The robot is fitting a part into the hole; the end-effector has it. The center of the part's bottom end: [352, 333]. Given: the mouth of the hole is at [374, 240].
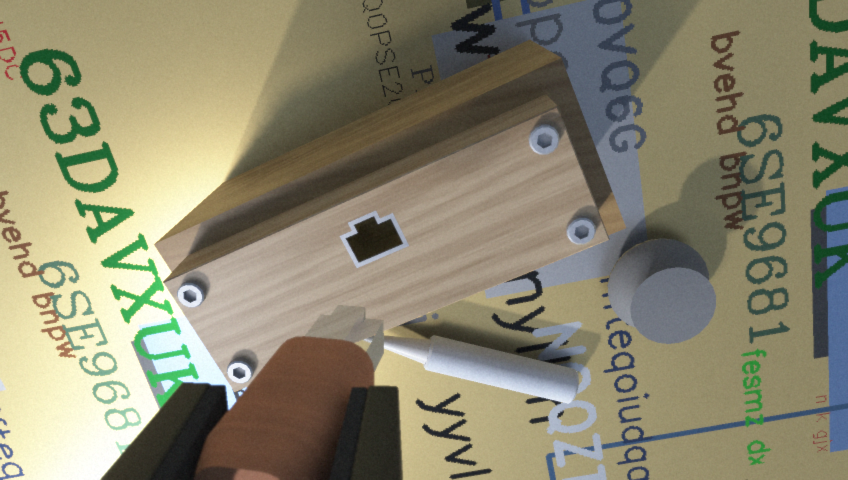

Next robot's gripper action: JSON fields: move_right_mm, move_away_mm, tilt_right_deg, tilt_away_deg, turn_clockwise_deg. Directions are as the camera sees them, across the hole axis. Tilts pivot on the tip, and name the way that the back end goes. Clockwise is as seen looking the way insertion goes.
{"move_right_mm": -0.4, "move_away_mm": -1.8, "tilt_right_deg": 9, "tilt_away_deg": -1, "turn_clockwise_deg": -25}
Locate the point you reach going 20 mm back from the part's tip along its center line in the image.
[316, 392]
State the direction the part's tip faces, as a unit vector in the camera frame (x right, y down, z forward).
[0.18, -0.33, 0.93]
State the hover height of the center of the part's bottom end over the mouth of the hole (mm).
42
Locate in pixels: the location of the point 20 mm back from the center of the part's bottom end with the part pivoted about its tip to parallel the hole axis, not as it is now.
[336, 395]
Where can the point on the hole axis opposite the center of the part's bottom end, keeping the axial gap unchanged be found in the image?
[352, 323]
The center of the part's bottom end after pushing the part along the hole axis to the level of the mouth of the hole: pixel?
[374, 248]
